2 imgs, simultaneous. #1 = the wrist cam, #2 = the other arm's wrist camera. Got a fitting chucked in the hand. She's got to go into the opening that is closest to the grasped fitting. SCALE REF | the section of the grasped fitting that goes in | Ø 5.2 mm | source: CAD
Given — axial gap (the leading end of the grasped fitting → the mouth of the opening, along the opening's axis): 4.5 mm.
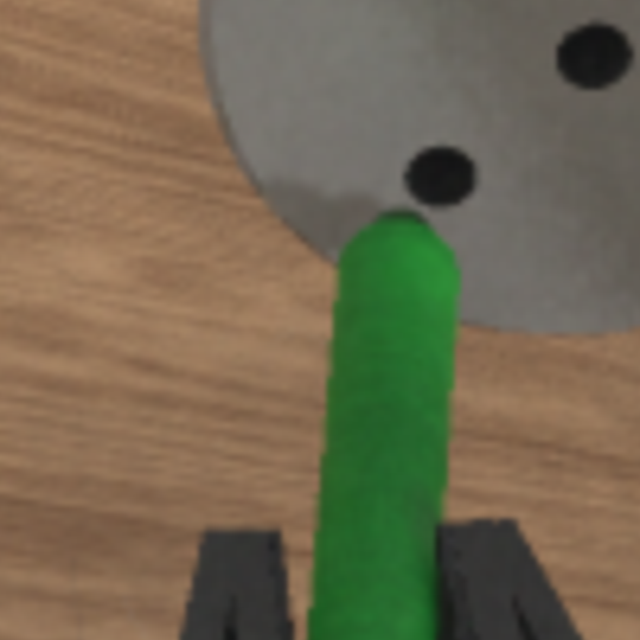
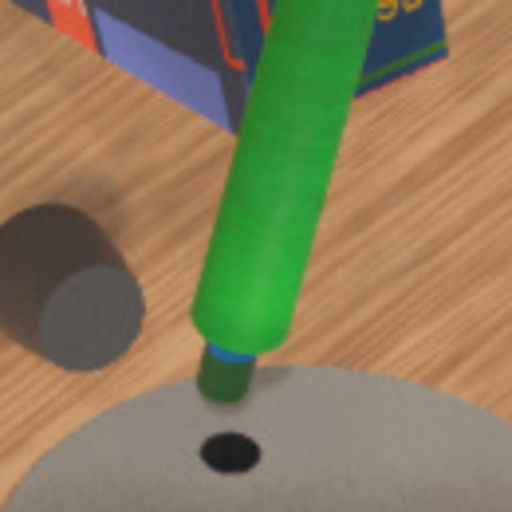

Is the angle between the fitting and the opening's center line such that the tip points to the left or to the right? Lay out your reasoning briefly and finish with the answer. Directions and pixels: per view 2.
Tip at [221, 386]
30 mm back along its center line: [294, 122]
If it were straight, that would be at [224, 114]
The difference has a component of 69.4 px to the right
At about 11.96 px/mm, that's 69.4 / 11.96 = 5.8 mm
Its tail end leans asin(5.8 / 30) = 11° that way, so its tip points to the left
So: Left
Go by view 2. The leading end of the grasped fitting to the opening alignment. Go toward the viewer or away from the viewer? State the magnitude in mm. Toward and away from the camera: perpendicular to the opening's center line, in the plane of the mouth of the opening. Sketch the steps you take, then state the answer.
View 2: tip at [221, 386], opening at [230, 452]
View 1: tip at [401, 236], opening at [441, 177]
Let g be the gap along the axis, d the offset away from view 2's camera, and s the offset to the right in view 2
s ≈ -1.0 mm
In view 2 it looks 6.3 mm out along the axis: 0.73 g + 0.69 d = 6.3
In view 1 it looks -3.8 mm across the axis (right is positive): -0.94 d - 0.33 s = -3.8
Solving: g = 4.5 mm, d = 4.4 mm
So: Toward, 4.4 mm
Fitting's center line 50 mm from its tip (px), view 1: [377, 549]
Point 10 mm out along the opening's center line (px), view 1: [450, 242]
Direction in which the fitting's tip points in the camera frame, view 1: [0.19, -0.28, 0.94]
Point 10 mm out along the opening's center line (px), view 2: [231, 372]
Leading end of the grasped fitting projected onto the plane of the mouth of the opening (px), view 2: [220, 421]
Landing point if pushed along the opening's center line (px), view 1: [398, 207]
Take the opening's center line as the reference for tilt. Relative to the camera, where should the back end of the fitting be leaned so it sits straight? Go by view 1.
Away from the camera
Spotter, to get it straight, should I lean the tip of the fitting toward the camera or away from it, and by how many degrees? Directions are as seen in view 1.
Toward the camera, 11°
